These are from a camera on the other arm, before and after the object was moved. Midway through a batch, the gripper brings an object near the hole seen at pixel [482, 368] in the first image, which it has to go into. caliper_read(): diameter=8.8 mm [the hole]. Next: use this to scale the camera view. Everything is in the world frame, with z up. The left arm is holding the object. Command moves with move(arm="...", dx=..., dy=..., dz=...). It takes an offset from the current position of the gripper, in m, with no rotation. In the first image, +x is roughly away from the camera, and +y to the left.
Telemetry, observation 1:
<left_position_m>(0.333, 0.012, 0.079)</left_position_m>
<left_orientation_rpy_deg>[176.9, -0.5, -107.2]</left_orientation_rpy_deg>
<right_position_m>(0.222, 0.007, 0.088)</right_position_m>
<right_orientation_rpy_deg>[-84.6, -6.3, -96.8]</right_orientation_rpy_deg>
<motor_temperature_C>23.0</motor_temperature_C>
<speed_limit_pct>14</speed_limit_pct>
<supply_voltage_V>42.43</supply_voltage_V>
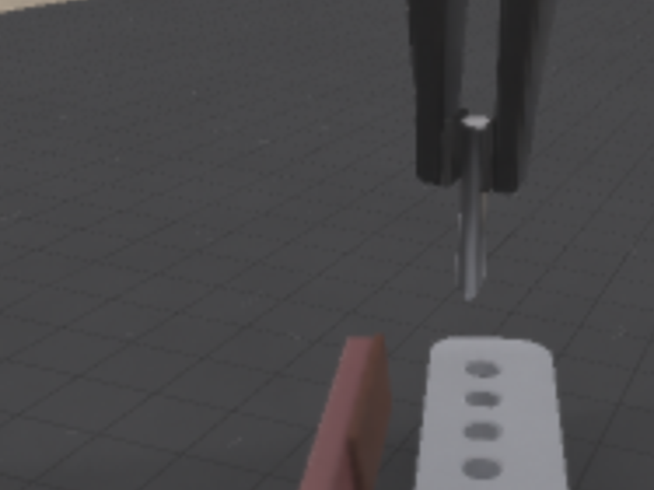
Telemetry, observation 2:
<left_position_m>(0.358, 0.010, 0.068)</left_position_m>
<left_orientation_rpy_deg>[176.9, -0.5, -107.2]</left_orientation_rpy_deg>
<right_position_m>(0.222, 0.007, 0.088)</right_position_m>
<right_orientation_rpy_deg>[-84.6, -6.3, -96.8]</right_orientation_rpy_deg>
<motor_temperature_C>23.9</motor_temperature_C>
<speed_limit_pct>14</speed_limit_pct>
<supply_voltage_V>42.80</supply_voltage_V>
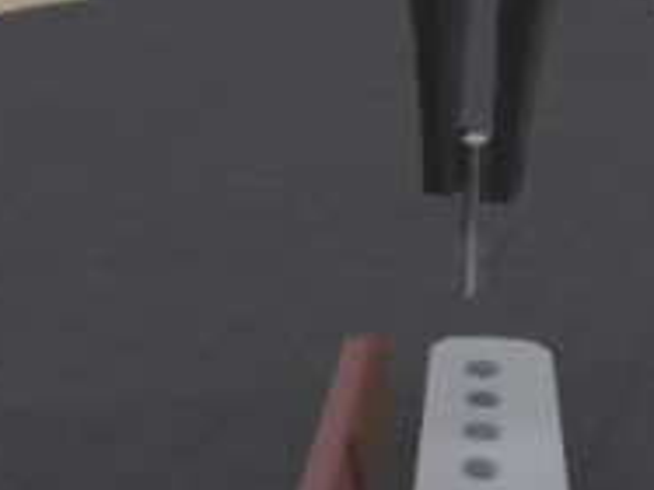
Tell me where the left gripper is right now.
(0.358, 0.010, 0.068)
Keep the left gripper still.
move(arm="left", dx=0.000, dy=0.000, dz=0.000)
